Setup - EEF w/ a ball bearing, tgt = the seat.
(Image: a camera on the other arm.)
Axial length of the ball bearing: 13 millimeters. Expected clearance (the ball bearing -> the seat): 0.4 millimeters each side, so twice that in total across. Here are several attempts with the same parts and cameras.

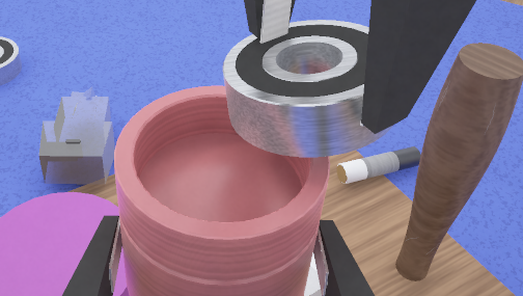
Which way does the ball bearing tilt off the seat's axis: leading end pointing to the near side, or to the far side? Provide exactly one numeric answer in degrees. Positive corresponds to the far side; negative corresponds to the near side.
-6

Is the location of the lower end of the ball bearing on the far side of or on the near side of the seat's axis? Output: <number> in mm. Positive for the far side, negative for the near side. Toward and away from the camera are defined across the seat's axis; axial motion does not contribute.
13

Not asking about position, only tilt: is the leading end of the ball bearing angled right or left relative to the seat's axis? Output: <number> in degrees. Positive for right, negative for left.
10

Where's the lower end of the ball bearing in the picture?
(311, 105)

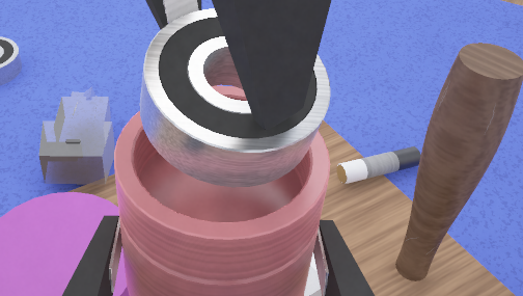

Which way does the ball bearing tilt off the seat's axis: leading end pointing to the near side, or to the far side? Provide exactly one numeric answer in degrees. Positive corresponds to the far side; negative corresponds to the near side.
11

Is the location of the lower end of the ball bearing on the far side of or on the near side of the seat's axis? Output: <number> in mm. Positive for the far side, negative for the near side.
4

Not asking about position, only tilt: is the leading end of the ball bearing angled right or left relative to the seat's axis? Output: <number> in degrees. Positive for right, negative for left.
-8

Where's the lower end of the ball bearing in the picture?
(227, 110)

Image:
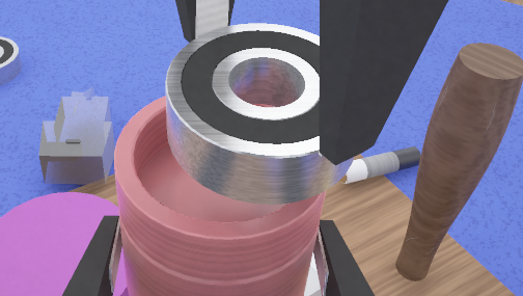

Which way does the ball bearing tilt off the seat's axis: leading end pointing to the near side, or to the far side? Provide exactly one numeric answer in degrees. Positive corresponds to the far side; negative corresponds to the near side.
3

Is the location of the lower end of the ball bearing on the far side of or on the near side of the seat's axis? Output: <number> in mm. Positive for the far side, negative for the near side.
-4

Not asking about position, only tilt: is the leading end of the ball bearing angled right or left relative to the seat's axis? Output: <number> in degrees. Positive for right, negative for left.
0

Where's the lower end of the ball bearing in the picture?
(261, 128)

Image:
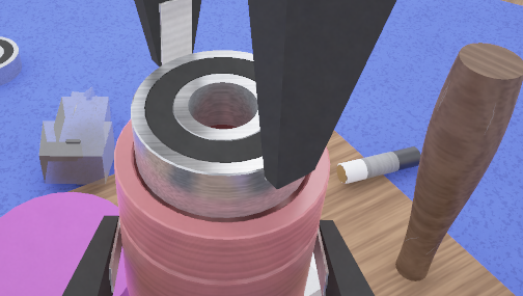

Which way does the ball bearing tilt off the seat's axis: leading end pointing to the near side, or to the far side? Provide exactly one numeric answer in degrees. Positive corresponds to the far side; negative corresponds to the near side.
2

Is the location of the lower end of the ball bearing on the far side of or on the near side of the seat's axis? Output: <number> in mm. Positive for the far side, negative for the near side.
0

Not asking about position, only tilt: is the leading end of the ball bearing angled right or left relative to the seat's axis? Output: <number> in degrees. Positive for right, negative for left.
1

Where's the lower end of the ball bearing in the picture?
(222, 147)

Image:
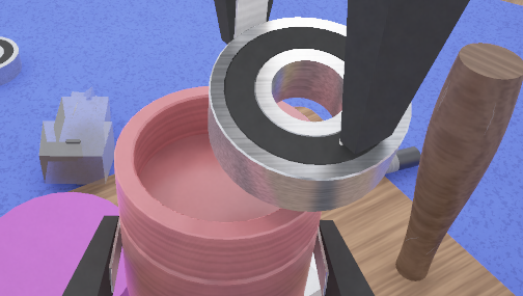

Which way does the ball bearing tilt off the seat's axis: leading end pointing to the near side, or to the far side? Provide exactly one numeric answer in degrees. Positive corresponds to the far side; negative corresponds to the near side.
15

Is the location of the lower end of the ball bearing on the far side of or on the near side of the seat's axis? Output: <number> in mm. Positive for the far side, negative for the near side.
-1

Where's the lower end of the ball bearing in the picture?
(300, 126)

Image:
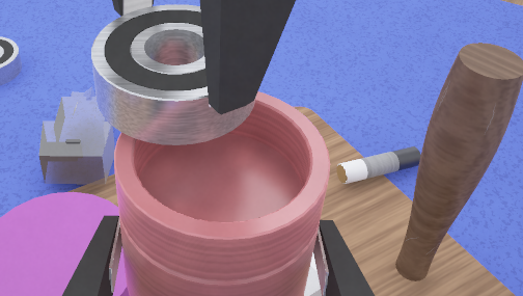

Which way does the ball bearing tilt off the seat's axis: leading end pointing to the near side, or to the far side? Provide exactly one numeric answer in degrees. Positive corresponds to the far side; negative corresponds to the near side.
0

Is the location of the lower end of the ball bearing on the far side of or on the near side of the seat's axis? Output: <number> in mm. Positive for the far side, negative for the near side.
17

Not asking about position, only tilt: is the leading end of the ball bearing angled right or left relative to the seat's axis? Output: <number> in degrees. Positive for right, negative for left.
0

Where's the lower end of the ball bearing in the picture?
(176, 90)

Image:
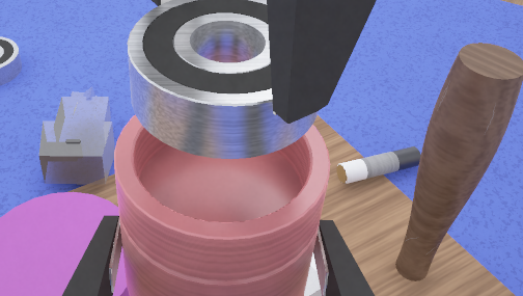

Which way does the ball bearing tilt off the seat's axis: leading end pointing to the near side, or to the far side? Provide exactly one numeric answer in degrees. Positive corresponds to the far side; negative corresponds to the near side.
0

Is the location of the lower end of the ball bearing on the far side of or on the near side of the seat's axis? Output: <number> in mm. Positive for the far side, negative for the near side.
0

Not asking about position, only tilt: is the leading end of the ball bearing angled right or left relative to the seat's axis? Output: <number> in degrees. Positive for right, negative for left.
0

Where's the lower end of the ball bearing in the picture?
(224, 92)

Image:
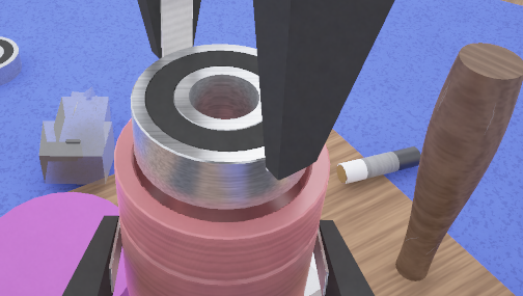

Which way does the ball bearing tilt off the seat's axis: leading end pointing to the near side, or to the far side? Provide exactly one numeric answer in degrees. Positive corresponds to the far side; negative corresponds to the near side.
0

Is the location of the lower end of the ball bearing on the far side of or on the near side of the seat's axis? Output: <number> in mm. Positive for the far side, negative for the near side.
0

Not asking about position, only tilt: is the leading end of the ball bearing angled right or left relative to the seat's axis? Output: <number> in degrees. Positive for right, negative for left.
0

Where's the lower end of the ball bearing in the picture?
(221, 140)
